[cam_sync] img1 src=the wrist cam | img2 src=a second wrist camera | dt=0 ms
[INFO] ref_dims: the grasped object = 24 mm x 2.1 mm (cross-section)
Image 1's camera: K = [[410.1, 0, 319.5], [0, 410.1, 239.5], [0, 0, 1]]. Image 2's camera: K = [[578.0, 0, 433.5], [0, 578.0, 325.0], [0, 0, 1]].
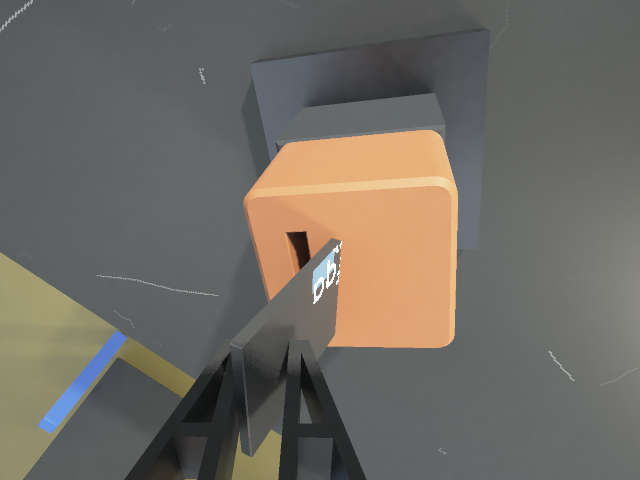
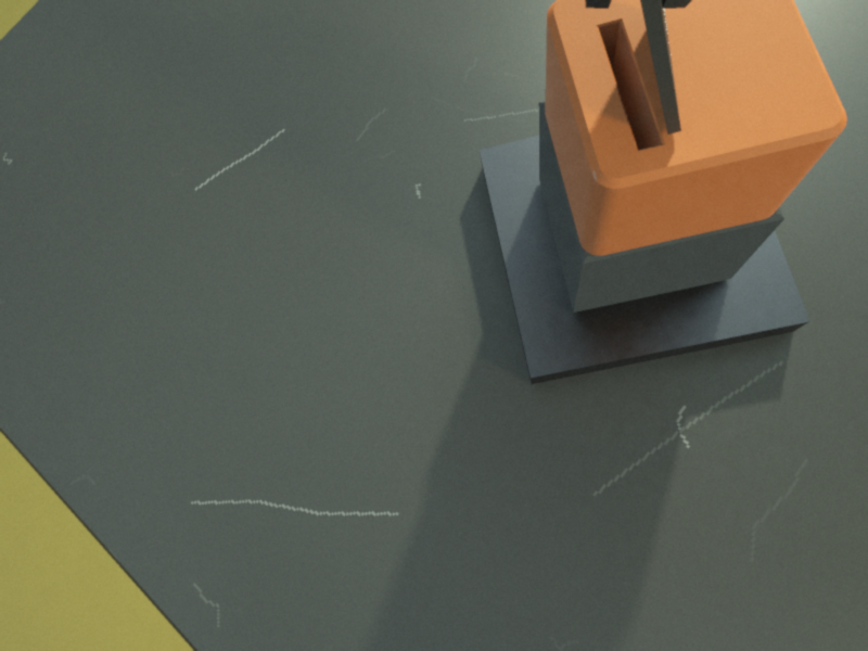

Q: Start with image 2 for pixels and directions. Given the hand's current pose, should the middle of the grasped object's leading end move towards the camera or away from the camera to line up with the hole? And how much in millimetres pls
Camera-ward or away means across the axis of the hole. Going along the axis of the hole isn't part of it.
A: towards, 2 mm

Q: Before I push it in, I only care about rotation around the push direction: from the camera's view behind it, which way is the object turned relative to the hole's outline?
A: Clockwise

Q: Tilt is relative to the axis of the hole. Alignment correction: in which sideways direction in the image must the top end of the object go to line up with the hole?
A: Right

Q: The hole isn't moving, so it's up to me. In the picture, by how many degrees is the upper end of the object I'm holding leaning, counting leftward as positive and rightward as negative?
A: 16.7°

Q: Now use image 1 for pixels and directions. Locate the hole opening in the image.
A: (306, 286)

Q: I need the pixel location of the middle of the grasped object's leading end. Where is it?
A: (333, 289)

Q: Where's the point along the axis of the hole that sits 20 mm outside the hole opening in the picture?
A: (283, 357)

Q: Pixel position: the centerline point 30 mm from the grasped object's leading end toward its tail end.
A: (249, 396)

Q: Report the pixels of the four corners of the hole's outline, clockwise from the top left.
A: (285, 233), (305, 232), (323, 332), (306, 332)

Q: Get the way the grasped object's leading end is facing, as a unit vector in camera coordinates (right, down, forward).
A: [0.45, -0.44, 0.78]

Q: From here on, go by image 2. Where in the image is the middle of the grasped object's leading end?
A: (666, 72)

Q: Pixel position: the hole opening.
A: (629, 82)

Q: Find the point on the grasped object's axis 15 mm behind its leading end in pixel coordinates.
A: (654, 6)

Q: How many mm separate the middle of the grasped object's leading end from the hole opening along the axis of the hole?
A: 1 mm

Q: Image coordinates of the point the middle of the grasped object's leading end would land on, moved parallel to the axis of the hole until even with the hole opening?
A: (665, 74)

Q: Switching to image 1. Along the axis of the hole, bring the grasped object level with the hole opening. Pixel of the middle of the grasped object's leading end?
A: (334, 287)
